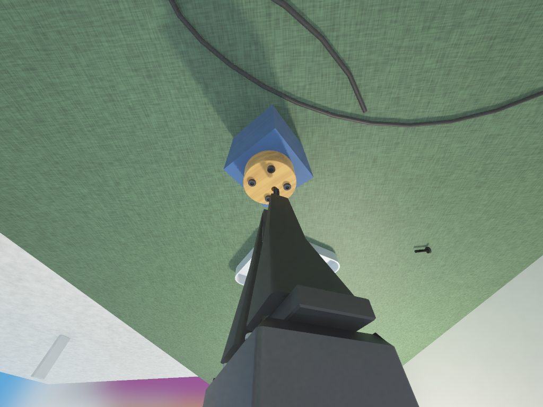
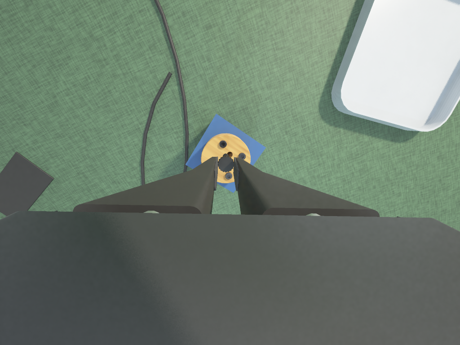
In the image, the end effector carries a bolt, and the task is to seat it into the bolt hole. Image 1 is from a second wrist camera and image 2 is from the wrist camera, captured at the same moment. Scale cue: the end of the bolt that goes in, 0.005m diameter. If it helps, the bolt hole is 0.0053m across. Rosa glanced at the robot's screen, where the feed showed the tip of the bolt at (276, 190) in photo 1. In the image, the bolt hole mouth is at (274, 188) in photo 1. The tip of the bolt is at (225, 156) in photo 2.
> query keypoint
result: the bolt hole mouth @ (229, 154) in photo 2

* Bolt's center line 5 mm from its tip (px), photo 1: (276, 193)
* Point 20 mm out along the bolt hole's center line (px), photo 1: (275, 203)
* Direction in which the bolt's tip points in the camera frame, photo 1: [0.00, -0.61, 0.79]
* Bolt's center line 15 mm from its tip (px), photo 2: (225, 160)
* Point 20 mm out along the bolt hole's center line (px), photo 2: (231, 159)
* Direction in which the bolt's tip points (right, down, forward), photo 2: [-0.03, -0.32, 0.95]
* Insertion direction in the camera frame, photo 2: [-0.05, -0.29, 0.96]
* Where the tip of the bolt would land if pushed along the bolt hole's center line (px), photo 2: (225, 154)
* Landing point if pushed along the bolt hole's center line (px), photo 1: (275, 185)
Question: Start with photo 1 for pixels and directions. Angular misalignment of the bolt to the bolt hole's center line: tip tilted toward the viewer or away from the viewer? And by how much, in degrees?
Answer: Unclear from this view: somewhere between 3° toward and 37° away. A closer look or another angle would help.
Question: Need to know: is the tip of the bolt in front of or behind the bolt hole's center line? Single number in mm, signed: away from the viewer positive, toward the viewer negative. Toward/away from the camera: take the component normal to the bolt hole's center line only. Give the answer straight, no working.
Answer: -3.7
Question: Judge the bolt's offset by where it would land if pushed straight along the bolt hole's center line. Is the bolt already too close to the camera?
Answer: Yes
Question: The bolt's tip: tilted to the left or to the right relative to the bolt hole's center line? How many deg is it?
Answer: Unclear from this view: somewhere between 25° left and 14° right. I'd look again from closer, or from another side.
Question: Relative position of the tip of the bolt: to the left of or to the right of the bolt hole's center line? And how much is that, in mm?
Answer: 1.7 mm right
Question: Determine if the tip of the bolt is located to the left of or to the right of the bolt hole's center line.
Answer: Right
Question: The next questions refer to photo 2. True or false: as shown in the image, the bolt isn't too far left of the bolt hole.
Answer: False
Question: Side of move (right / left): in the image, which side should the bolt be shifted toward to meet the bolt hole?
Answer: Right
